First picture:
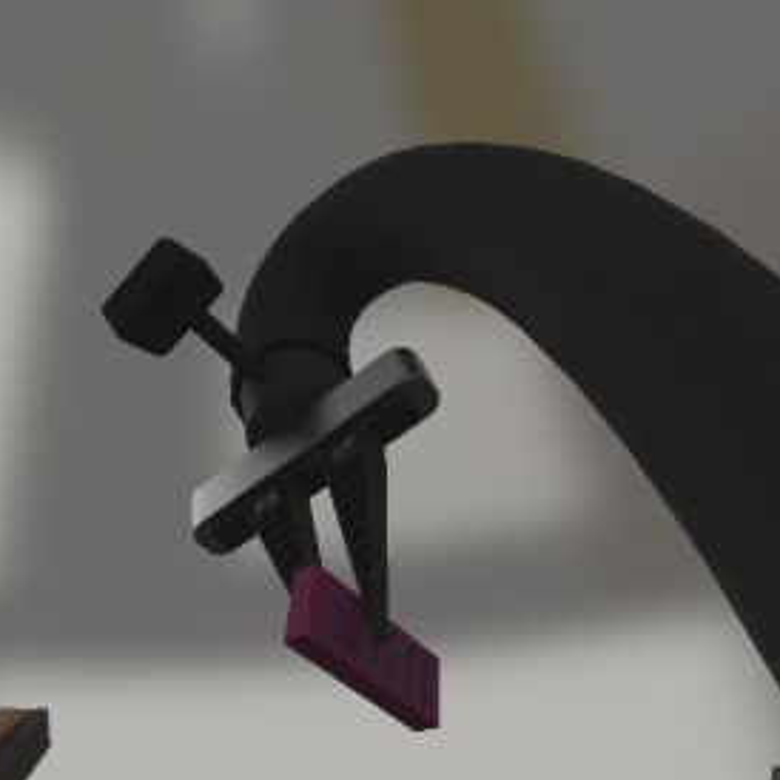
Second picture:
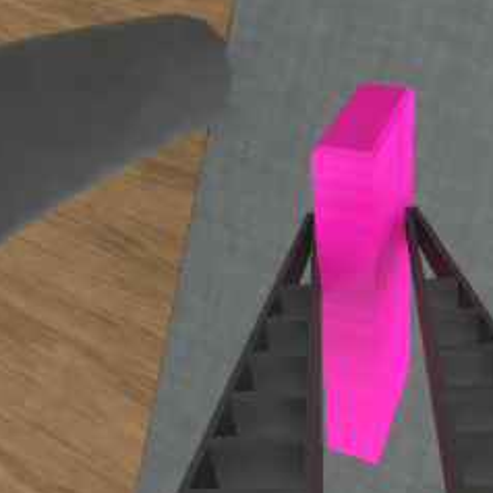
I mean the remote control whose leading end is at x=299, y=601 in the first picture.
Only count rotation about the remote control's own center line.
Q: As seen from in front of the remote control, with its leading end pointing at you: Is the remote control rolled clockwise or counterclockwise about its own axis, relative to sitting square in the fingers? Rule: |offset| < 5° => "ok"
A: Clockwise

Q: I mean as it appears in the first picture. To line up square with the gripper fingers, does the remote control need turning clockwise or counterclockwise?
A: Counterclockwise

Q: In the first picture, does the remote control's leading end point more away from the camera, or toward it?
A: Toward
